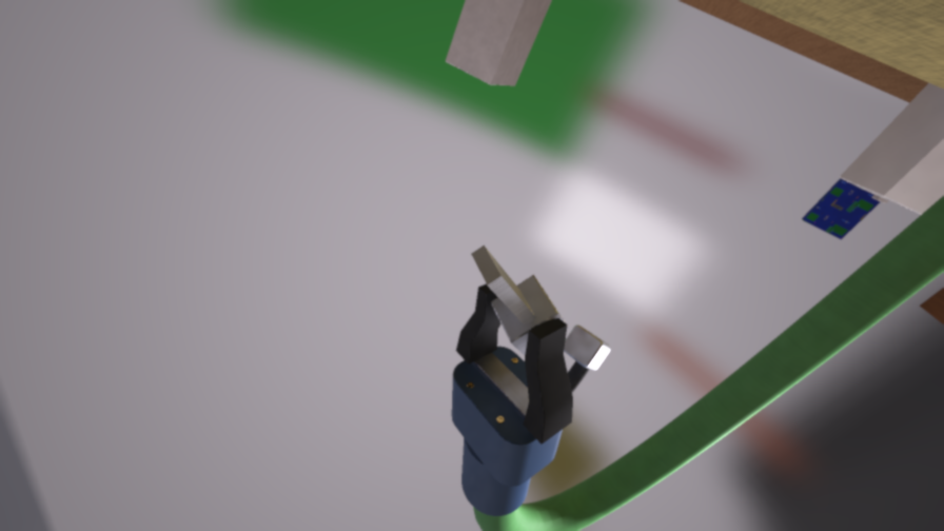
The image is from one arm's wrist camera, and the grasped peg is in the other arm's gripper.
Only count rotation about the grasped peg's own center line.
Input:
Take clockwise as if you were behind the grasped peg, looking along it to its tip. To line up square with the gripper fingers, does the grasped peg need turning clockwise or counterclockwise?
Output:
clockwise
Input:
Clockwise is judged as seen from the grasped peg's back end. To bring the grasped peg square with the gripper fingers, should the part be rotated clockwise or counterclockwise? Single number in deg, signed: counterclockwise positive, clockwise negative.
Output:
-18
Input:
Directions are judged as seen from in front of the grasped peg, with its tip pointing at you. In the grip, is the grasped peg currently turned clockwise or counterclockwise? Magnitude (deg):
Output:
18° clockwise
